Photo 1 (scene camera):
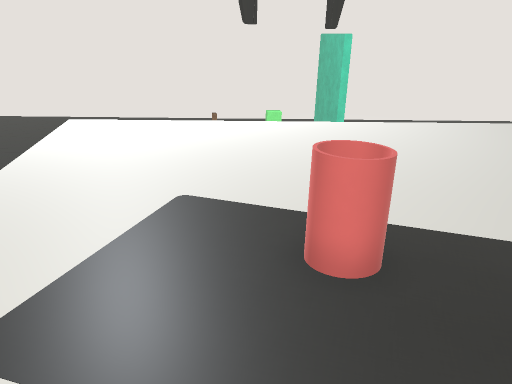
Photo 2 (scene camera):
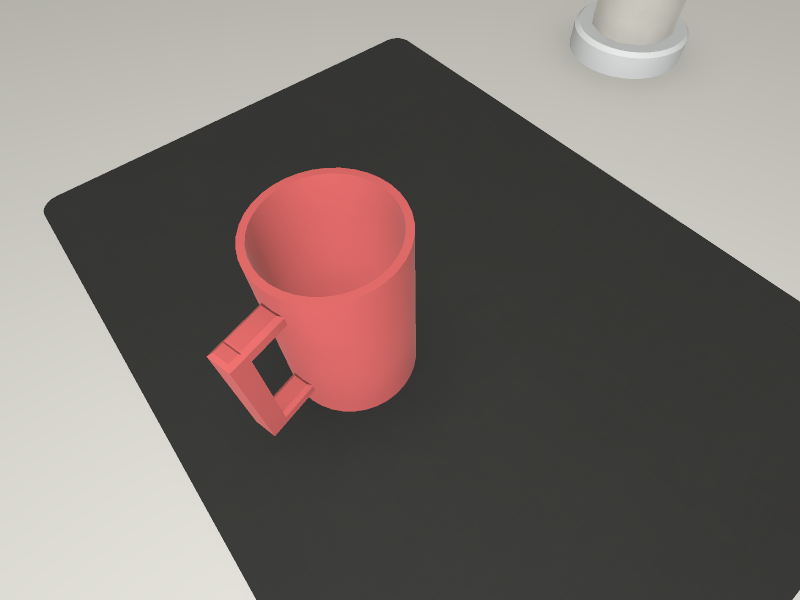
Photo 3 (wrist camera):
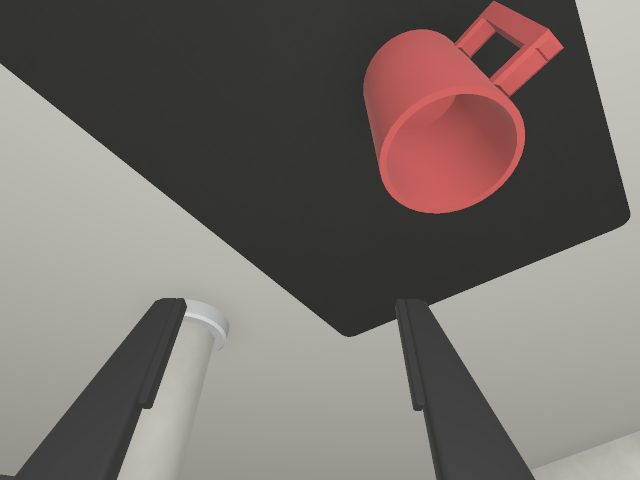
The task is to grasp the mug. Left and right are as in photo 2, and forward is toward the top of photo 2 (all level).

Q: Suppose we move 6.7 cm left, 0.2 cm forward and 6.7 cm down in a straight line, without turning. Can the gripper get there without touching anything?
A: Yes.
